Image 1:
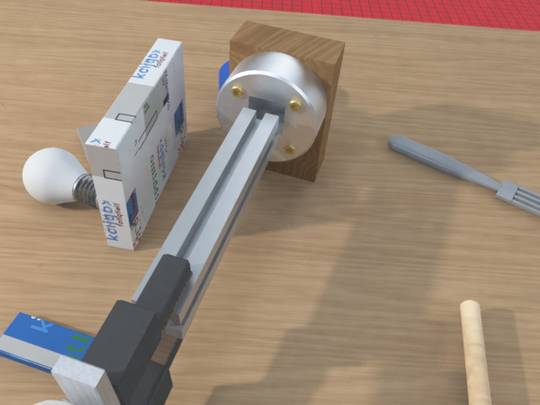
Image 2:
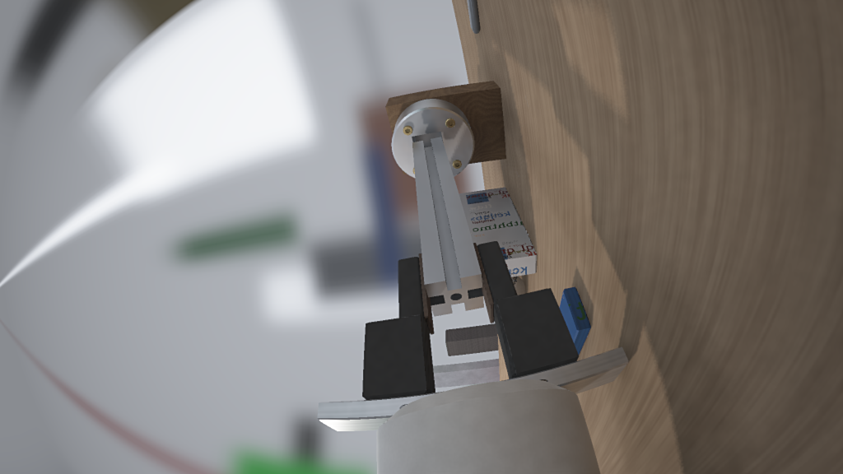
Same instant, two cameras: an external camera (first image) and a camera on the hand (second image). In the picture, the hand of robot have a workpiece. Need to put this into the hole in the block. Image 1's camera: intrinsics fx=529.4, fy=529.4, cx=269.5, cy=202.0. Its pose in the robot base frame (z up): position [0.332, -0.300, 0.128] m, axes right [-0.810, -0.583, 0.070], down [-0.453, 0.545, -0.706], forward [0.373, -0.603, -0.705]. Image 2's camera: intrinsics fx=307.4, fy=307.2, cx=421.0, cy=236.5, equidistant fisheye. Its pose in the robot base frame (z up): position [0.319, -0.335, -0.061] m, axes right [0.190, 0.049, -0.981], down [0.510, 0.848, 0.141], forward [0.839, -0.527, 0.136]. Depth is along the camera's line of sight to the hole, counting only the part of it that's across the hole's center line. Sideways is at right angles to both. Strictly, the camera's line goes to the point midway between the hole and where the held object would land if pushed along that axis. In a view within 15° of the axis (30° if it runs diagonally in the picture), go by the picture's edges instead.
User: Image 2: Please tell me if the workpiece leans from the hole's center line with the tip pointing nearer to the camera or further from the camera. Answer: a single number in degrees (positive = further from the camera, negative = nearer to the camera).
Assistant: 0.7

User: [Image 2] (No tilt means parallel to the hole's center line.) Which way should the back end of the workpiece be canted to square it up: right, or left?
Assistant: It should be canted left.

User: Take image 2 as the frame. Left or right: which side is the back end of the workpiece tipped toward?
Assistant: Right

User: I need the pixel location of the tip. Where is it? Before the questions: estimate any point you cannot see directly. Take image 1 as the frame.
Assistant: (260, 126)

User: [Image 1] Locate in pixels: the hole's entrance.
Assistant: (265, 116)

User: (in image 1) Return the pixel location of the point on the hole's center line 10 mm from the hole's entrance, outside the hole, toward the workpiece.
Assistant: (260, 126)

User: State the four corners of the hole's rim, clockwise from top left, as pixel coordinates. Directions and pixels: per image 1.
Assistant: (248, 95), (285, 104), (282, 135), (247, 126)

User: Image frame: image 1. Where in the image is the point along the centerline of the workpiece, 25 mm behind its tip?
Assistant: (244, 155)

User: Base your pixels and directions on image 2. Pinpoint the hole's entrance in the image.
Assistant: (429, 147)

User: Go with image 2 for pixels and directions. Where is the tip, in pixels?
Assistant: (429, 152)

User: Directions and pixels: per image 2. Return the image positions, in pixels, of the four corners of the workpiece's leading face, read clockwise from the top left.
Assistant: (412, 142), (441, 136), (445, 162), (418, 168)

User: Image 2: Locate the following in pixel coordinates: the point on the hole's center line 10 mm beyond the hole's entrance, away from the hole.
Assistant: (429, 153)

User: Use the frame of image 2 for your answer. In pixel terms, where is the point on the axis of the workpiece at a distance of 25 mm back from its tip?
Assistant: (432, 169)

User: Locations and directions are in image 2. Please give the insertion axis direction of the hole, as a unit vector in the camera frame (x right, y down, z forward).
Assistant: [0.01, -0.65, 0.76]

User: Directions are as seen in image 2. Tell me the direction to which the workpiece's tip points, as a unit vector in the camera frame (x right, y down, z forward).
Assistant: [-0.06, -0.64, 0.76]

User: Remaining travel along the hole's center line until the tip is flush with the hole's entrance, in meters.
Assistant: 0.010 m

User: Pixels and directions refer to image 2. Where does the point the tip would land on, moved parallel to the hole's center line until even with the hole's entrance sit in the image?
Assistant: (429, 147)

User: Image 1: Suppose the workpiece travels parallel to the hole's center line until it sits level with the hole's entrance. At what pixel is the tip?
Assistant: (266, 116)
